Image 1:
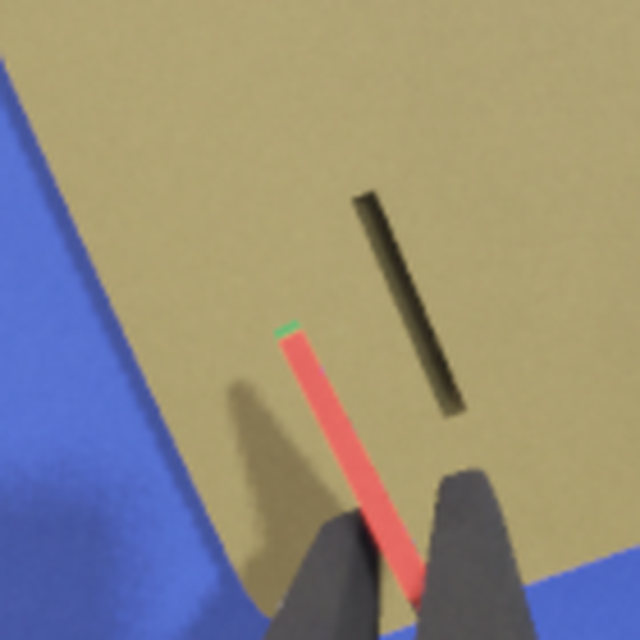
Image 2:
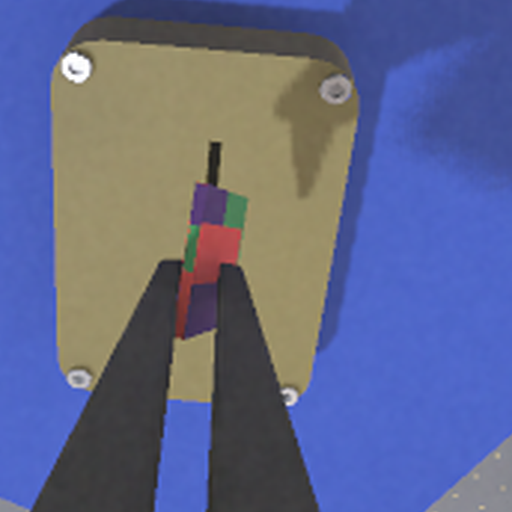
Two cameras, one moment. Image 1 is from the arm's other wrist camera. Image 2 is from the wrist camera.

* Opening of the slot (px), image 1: (410, 306)
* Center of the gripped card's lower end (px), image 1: (333, 416)
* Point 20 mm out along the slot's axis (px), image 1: (392, 361)
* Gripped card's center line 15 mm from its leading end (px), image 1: (392, 532)
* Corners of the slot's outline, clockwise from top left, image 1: (351, 199), (374, 190), (467, 411), (444, 419)
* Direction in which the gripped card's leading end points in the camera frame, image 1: [-0.36, -0.63, 0.69]
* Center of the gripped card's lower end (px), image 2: (233, 260)
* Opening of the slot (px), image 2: (211, 193)
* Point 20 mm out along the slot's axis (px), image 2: (207, 241)
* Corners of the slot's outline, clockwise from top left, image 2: (209, 141), (221, 142), (212, 240), (201, 239)
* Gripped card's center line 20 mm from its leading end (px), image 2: (208, 260)
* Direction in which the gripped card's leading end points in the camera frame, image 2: [0.23, 0.03, 0.97]
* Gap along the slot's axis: 27.4 mm
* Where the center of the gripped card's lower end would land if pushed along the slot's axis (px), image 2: (235, 191)
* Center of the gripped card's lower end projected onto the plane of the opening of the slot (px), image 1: (366, 334)
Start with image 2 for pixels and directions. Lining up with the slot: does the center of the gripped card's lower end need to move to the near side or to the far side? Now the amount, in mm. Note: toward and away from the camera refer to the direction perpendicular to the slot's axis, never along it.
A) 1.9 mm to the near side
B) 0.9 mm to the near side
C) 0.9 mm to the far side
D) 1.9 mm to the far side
C
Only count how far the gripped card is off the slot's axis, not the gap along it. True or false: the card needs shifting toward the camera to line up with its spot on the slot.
False
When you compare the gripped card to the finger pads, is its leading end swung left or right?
Right
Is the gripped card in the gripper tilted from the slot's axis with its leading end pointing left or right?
Right
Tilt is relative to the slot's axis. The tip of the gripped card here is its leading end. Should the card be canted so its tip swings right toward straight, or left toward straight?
Left
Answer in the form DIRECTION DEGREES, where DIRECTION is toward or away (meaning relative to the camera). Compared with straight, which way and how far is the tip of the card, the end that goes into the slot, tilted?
away 32
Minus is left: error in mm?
5.3 mm
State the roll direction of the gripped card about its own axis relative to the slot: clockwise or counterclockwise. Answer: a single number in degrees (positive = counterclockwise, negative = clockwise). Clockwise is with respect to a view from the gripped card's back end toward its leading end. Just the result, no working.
0
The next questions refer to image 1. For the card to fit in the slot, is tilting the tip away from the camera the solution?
Yes
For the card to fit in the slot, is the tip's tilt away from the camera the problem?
No
